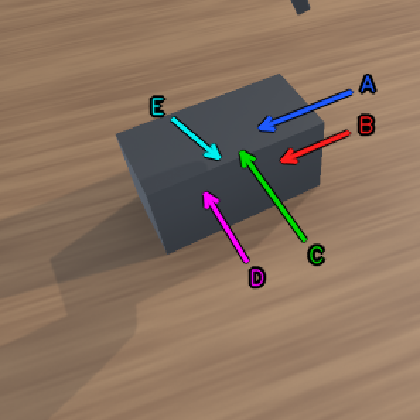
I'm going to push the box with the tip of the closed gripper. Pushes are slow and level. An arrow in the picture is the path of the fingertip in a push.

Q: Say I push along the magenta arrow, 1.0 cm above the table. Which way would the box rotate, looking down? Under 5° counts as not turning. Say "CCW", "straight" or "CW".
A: CW
